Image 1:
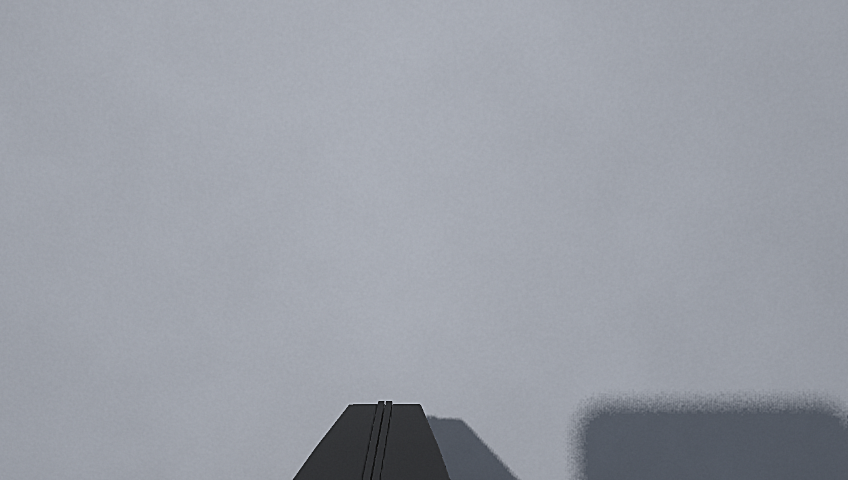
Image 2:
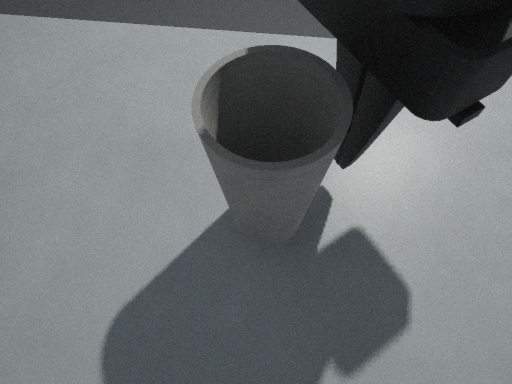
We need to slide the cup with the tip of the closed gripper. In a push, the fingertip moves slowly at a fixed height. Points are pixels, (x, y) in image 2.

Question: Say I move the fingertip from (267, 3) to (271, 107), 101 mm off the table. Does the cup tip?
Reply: Yes.
